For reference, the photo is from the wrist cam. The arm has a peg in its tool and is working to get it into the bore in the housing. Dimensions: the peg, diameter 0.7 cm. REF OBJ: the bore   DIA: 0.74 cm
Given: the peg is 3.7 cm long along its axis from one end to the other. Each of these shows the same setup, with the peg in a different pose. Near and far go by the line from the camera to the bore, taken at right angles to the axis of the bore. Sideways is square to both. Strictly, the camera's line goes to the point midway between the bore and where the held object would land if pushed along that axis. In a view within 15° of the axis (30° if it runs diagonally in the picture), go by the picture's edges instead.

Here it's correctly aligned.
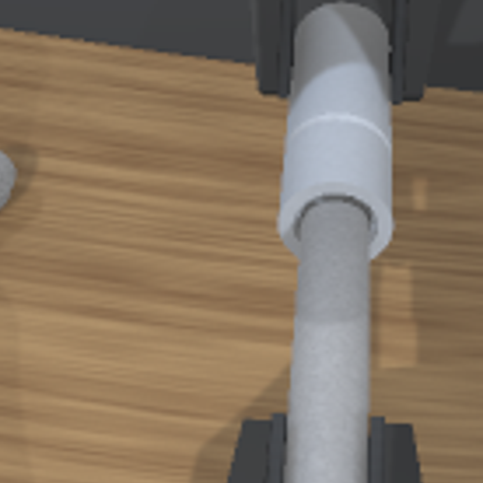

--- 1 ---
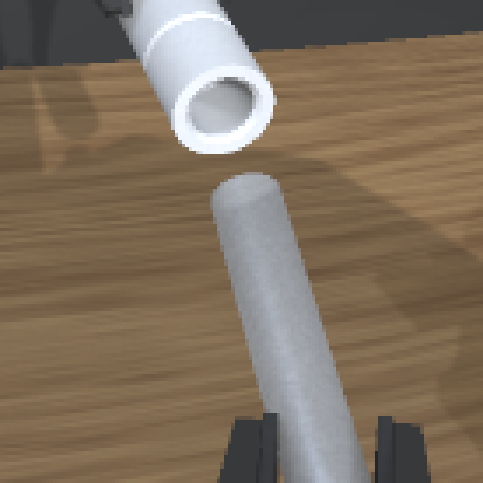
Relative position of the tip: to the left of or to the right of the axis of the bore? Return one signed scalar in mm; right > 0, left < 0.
-2.3
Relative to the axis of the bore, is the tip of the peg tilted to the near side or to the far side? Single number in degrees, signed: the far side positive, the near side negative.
-8
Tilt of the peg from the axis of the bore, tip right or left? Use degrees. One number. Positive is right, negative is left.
10
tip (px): (245, 196)
